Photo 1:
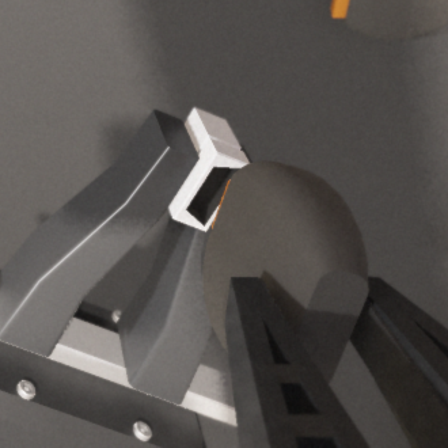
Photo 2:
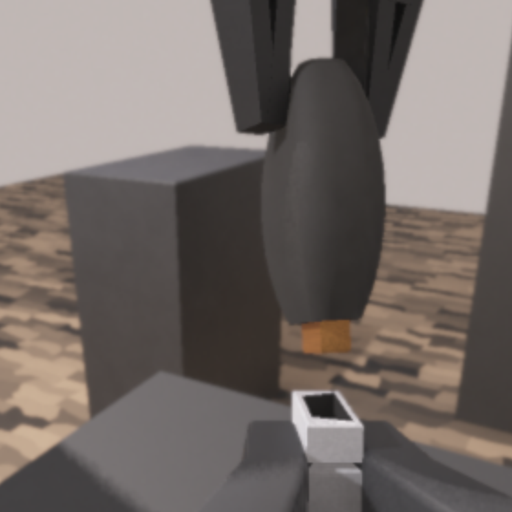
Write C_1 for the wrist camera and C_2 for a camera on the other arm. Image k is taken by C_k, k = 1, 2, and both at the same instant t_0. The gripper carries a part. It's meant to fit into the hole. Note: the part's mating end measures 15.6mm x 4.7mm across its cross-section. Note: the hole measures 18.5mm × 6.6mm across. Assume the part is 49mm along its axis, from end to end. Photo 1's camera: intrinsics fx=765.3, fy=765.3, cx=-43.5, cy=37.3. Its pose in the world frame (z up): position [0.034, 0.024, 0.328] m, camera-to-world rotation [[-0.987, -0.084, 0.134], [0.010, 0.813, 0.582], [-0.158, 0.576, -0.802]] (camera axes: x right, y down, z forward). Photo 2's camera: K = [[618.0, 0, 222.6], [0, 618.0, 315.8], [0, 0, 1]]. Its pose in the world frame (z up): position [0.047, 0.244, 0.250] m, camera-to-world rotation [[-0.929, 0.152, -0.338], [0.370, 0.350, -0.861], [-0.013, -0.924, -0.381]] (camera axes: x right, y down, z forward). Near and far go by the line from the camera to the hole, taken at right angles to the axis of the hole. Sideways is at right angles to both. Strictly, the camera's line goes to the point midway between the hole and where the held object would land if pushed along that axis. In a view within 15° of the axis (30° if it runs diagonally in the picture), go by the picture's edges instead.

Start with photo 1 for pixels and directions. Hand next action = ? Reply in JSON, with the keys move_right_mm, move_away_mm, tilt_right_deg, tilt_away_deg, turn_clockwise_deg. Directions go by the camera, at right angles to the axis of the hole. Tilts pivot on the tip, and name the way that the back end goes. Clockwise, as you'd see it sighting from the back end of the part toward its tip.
{"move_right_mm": -2.5, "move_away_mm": 1.8, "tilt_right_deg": -6, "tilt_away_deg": 9, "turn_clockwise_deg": 8}
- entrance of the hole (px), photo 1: x=211, y=193
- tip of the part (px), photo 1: x=229, y=205
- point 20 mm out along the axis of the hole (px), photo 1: x=234, y=246
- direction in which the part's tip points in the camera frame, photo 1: [0.03, -0.20, 0.98]
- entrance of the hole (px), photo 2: x=324, y=405
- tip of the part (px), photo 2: x=324, y=352
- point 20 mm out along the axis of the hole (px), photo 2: x=327, y=294
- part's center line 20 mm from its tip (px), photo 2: x=318, y=242
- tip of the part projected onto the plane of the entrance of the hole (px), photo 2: x=323, y=401
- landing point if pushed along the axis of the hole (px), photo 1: x=219, y=183

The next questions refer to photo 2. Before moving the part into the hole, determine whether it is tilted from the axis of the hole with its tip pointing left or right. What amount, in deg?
5 degrees right

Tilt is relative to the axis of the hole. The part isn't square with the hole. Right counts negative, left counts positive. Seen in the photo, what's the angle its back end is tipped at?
5°

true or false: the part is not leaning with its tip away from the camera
true

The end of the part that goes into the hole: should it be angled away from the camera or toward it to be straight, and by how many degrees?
Away from the camera, 10°
